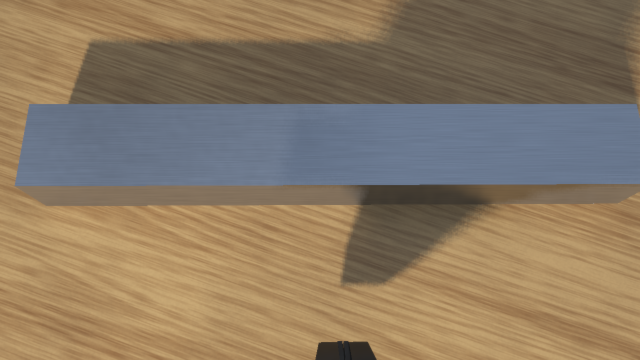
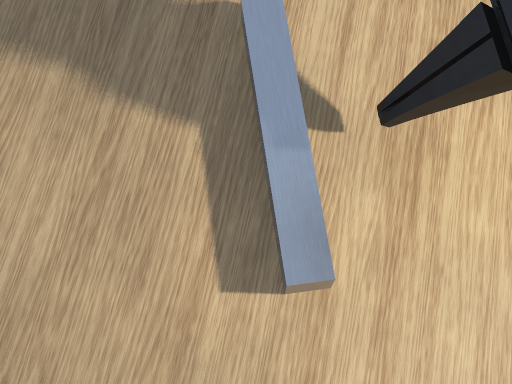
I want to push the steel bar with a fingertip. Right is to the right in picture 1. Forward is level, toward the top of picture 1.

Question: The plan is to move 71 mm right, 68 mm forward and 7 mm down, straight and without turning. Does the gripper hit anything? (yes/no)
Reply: yes

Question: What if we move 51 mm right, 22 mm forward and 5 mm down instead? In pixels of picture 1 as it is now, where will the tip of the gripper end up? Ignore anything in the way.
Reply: [504, 276]

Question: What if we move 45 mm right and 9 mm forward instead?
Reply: [494, 316]
